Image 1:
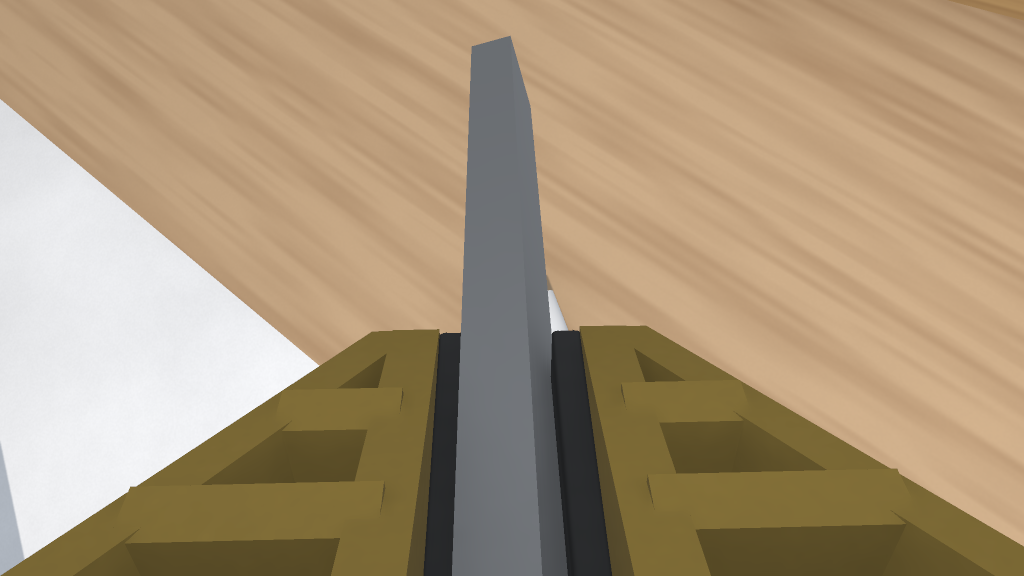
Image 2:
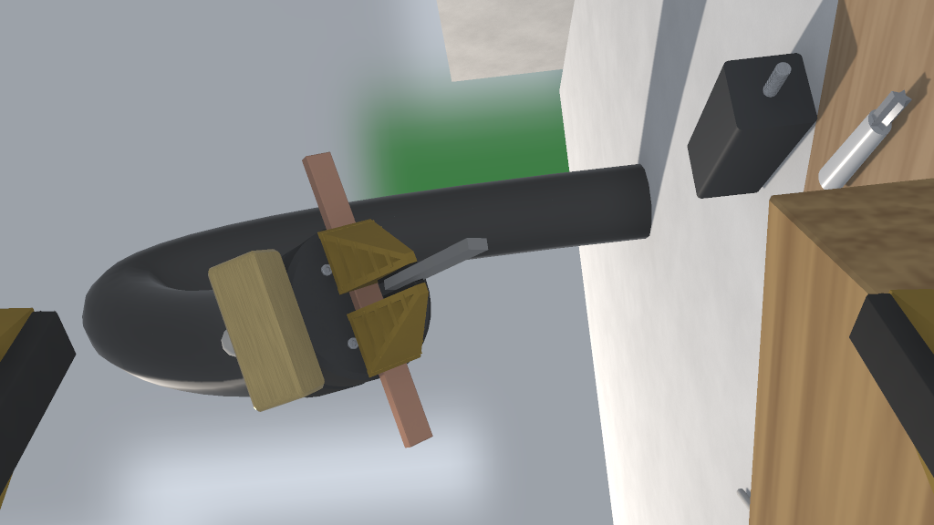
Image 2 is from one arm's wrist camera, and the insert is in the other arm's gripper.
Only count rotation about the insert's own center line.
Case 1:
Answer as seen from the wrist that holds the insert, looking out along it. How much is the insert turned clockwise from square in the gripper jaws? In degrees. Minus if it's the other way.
-15
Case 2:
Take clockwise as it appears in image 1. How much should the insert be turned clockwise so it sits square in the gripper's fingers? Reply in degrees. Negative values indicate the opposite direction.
15
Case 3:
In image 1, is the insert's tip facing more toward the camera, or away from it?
away
